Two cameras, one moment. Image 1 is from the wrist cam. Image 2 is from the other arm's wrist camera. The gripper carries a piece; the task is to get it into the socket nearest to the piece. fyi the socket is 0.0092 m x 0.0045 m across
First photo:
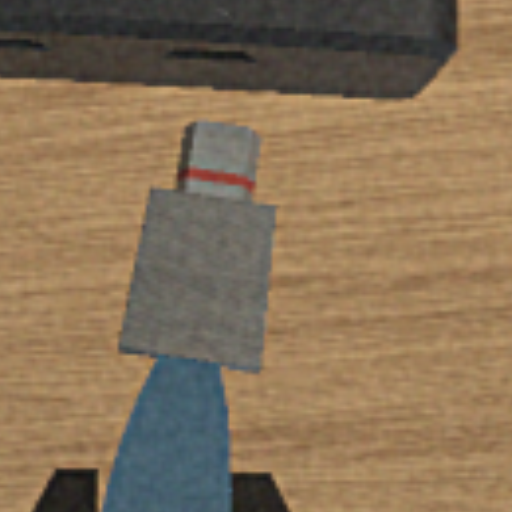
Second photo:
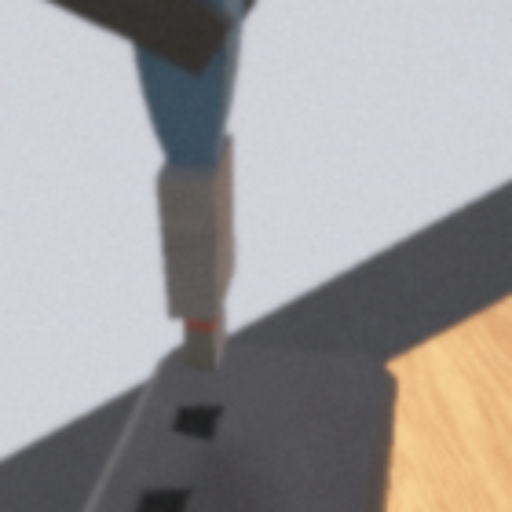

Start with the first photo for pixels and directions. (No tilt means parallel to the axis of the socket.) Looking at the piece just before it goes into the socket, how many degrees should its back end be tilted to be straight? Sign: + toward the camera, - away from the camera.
-3°
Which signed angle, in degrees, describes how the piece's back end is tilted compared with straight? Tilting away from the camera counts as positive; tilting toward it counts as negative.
-3°
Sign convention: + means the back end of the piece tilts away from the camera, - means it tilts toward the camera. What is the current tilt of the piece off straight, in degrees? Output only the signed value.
-3
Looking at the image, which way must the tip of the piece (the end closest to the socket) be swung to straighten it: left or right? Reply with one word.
left
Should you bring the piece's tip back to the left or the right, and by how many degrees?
The left, 5°
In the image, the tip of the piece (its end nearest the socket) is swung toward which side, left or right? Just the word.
right
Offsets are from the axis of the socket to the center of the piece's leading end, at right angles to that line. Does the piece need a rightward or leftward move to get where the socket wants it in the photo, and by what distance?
Leftward, 1.7 mm
